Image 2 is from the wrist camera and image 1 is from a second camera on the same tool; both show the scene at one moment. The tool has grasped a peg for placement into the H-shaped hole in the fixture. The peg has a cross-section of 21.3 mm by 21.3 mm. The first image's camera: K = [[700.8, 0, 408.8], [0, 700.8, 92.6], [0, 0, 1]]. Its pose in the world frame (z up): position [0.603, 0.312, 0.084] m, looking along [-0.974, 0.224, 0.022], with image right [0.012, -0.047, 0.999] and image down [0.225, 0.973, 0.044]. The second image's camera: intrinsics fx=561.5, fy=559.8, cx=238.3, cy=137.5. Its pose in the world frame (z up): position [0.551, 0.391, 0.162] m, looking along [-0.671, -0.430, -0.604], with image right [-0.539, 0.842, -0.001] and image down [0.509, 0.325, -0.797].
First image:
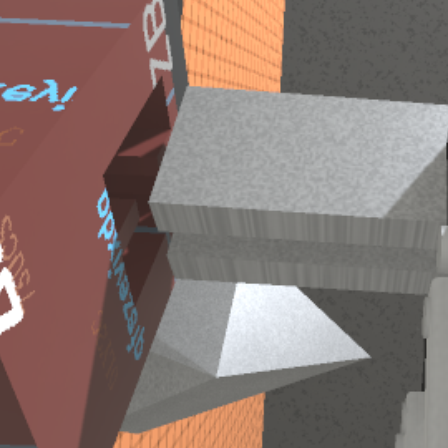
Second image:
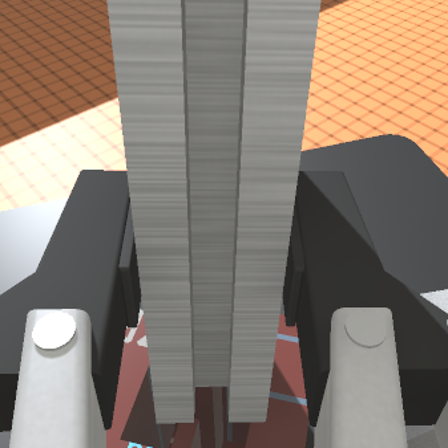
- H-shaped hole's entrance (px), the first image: [148, 187]
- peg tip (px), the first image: [181, 182]
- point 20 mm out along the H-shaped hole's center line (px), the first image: [283, 192]
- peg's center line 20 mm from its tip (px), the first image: [310, 191]
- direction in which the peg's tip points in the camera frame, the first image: [-1.00, -0.07, -0.04]
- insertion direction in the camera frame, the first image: [-1.00, -0.04, -0.02]
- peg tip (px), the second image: [211, 371]
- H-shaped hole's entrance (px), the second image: [196, 394]
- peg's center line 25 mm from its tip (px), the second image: [212, 298]
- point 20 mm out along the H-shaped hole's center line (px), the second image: [191, 339]
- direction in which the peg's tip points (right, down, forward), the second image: [-0.03, 0.79, 0.61]
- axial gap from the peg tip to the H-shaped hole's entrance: 0.34 cm
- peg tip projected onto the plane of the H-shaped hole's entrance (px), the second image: [212, 380]
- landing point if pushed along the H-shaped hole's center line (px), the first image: [158, 181]

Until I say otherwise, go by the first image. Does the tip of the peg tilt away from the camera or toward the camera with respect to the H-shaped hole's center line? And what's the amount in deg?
1° toward

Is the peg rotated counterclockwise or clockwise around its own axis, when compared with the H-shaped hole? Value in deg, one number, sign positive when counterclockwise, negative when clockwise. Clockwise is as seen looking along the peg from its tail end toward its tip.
15

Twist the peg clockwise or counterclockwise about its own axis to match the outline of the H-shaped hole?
clockwise

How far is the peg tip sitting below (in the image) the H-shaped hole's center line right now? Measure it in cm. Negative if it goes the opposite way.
-0.09

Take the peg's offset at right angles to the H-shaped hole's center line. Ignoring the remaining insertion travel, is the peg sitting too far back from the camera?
Yes.

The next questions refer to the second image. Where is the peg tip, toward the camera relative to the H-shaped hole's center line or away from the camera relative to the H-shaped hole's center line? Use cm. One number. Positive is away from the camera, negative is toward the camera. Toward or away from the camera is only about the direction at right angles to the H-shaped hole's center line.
0.29

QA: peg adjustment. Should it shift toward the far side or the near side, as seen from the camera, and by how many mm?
Near side, 2.9 mm
